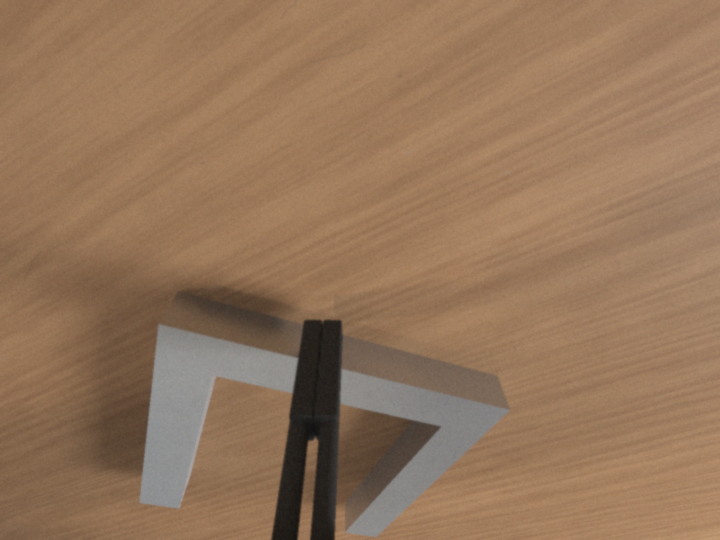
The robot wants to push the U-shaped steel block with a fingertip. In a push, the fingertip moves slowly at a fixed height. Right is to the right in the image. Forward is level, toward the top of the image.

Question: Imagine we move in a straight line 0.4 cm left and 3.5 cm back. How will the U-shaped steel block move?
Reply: It slides along with almost no turn.
